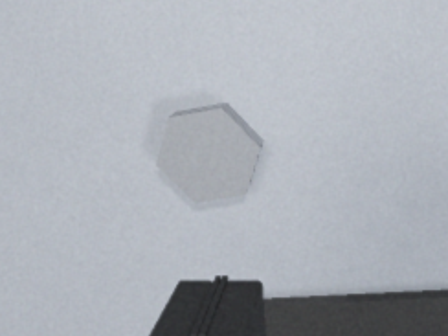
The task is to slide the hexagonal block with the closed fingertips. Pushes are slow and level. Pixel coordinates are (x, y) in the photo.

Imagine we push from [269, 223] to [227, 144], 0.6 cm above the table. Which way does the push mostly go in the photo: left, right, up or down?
up

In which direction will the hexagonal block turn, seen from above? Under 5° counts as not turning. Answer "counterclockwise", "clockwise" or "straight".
counterclockwise
